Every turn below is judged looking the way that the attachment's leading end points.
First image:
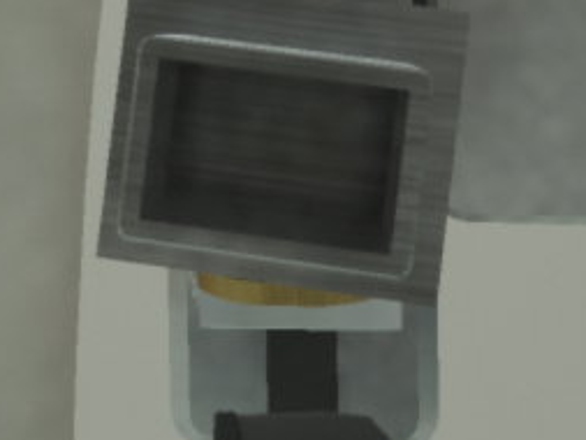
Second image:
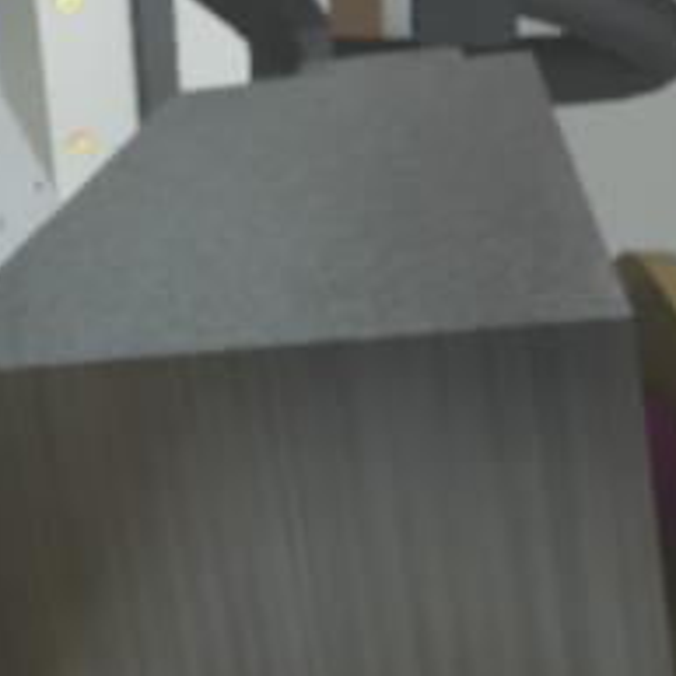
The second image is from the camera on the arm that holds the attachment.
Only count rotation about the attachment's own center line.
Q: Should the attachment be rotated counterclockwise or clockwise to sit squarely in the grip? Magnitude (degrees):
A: clockwise, 8°
